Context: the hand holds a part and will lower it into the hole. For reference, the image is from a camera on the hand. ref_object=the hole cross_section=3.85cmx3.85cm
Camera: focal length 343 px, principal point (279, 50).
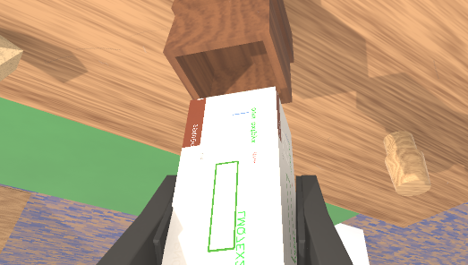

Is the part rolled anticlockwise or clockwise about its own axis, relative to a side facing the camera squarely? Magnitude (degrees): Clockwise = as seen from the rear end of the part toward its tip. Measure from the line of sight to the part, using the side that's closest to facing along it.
anticlockwise, 16 degrees
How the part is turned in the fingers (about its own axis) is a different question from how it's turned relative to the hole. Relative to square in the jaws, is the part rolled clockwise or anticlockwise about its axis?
anticlockwise
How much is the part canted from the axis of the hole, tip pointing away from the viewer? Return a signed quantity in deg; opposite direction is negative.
-2
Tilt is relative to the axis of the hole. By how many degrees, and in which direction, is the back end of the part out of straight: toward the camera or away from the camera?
2°, away from the camera
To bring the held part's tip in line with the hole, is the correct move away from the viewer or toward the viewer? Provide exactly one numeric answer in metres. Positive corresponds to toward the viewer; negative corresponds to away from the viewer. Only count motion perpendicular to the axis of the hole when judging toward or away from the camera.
-0.006
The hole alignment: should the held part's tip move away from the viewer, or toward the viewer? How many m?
away, 0.006 m
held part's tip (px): (244, 116)
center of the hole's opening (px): (232, 79)
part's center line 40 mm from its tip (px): (240, 225)
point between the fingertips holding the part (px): (242, 200)
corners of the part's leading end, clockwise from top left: (193, 99), (273, 86), (288, 131), (219, 141)
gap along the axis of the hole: 0.024 m
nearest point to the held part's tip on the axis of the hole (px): (227, 124)
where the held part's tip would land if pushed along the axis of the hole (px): (247, 70)
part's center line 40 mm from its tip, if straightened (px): (236, 224)
